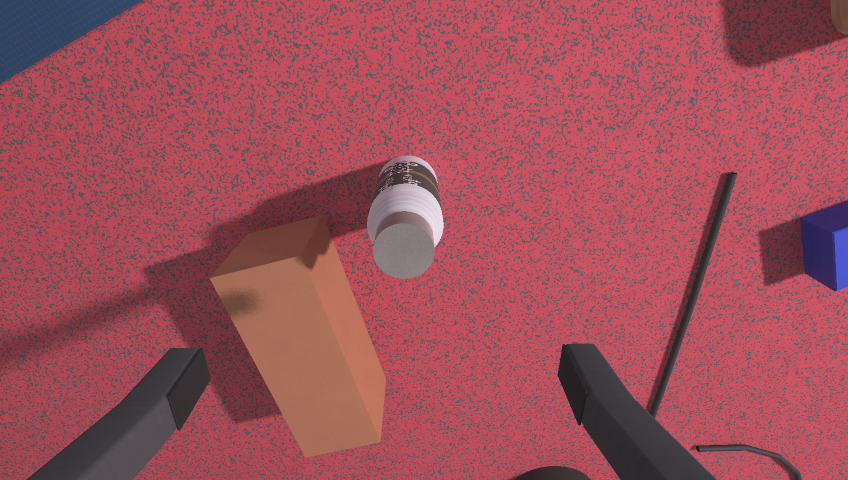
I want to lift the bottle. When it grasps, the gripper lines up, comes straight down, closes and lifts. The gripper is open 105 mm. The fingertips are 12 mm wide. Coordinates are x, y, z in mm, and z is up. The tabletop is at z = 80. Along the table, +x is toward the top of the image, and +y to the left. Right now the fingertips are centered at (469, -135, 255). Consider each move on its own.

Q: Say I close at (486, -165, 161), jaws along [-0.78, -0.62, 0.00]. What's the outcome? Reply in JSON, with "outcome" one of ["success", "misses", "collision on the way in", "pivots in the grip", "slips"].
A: {"outcome": "misses"}

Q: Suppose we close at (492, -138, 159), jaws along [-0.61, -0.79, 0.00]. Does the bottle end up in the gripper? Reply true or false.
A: false

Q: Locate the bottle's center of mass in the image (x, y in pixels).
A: (406, 208)

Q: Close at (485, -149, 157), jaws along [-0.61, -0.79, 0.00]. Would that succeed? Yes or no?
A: No

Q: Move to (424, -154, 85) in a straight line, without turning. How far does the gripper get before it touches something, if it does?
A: About 124 mm

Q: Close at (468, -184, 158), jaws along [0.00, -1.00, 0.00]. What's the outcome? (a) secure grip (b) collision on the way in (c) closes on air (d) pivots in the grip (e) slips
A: b

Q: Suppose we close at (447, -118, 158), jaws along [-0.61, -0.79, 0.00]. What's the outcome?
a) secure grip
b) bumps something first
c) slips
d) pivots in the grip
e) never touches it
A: e

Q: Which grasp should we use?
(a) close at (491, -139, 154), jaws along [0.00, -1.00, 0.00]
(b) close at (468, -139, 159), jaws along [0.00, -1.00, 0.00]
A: (b)

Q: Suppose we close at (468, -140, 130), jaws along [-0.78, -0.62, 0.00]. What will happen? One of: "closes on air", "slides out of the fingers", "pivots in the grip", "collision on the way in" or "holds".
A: holds

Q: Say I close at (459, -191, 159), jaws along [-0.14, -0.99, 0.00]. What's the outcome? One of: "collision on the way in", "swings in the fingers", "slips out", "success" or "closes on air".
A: collision on the way in

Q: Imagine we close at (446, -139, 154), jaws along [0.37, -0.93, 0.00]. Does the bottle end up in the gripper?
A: No.

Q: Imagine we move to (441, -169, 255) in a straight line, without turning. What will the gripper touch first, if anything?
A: Nothing

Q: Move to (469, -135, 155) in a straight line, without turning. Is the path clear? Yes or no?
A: Yes
